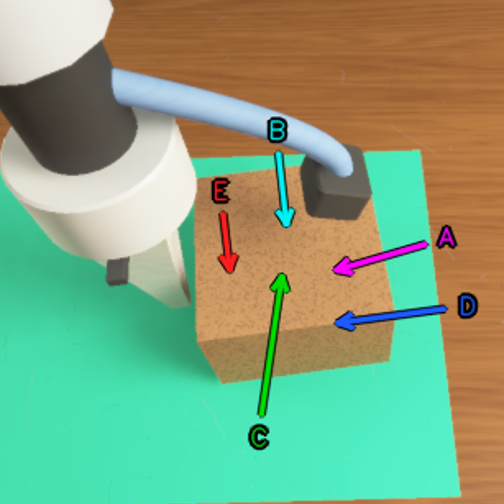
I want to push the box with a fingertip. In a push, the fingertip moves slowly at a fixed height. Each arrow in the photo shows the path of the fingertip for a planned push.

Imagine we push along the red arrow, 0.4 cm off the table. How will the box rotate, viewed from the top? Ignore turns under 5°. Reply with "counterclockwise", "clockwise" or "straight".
counterclockwise

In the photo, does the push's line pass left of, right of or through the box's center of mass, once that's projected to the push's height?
Left of it

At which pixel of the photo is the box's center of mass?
[292, 271]

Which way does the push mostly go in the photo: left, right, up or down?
down

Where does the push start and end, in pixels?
From [223, 214] to [229, 269]
